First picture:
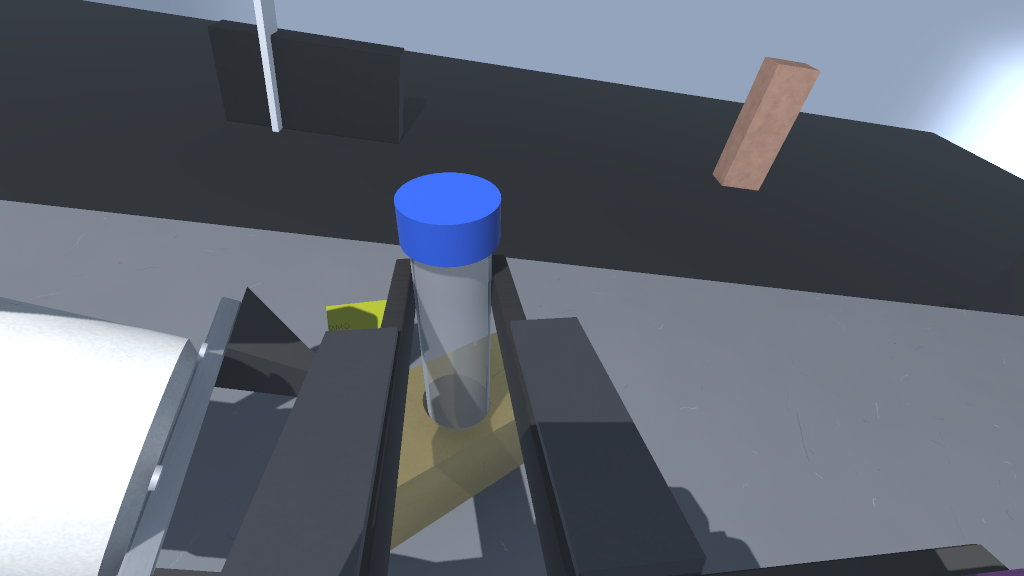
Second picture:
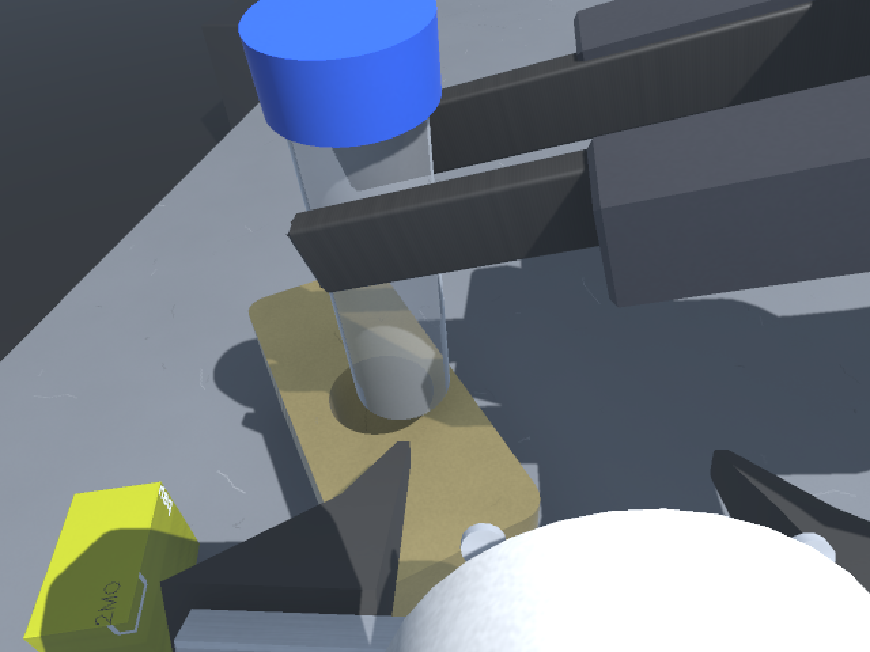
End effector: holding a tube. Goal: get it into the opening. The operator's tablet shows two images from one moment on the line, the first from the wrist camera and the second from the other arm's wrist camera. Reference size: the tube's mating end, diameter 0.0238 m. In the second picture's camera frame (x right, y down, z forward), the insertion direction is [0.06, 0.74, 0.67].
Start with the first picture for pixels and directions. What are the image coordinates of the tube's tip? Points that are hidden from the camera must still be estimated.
(458, 405)
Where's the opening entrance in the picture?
(456, 399)
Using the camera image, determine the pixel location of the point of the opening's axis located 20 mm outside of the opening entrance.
(461, 366)
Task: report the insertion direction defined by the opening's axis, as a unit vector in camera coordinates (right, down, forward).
[-0.15, 0.77, 0.62]
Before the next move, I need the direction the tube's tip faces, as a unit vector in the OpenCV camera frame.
[-0.03, 0.77, 0.64]
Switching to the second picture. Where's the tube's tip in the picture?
(403, 382)
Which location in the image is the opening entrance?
(381, 392)
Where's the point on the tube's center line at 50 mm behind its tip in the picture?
(376, 230)
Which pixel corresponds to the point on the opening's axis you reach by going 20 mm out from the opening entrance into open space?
(371, 336)
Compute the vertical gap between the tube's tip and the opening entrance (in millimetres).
4.2 mm
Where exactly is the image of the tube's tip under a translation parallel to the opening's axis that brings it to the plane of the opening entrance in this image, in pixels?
(404, 393)
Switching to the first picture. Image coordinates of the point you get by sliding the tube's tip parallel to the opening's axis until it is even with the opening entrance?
(457, 412)
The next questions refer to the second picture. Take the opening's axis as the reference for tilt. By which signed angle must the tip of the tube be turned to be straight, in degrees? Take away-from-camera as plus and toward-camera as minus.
-7°
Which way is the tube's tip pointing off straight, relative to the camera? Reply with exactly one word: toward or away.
away
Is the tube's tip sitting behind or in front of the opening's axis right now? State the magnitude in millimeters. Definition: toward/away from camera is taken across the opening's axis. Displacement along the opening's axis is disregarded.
In front, 1.6 mm
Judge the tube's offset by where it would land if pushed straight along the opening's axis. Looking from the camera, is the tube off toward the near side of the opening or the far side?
Near side
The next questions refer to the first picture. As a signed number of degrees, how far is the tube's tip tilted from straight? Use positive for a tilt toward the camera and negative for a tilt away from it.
-2°
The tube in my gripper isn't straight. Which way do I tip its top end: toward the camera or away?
Away from the camera.
